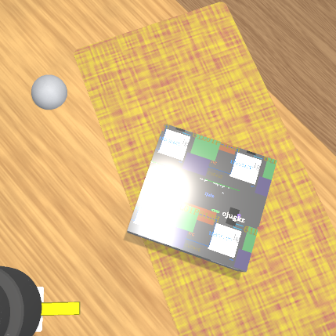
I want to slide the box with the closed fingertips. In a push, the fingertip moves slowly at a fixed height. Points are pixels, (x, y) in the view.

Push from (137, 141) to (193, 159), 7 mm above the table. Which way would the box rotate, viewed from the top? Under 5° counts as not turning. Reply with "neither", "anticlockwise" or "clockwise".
clockwise
